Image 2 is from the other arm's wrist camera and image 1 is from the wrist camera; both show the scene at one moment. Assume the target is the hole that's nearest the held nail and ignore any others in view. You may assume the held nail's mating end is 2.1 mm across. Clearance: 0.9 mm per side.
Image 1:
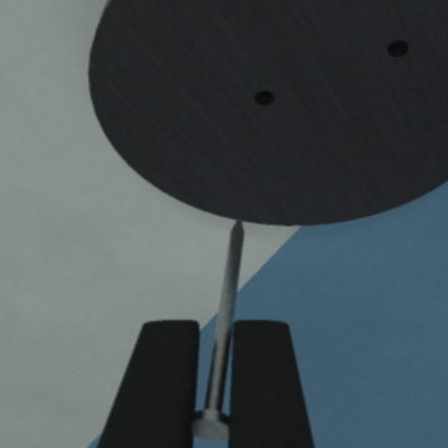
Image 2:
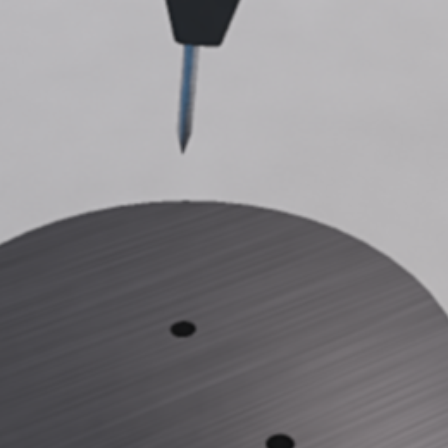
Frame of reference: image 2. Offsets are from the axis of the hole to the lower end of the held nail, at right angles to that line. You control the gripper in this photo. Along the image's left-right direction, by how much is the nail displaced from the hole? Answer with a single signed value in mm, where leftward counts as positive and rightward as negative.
-1.2 mm
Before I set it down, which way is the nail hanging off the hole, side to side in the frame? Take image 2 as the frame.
Right
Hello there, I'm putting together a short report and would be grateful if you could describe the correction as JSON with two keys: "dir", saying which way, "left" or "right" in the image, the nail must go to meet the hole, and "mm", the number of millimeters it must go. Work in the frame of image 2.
{"dir": "left", "mm": 1.2}
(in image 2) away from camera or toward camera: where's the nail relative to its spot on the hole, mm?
away from camera, 4.2 mm
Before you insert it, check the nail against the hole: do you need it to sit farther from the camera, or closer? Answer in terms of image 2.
Closer
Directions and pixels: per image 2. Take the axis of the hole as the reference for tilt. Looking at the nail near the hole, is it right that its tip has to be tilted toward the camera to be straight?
No
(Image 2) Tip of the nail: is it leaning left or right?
Left.
